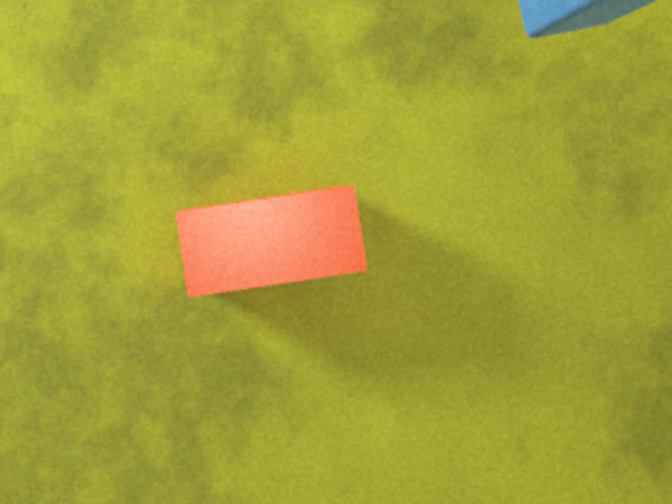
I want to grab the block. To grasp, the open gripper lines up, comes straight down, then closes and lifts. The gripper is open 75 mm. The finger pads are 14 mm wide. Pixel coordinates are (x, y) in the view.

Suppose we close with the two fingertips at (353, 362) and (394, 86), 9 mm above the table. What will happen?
It slips out as the fingers close.
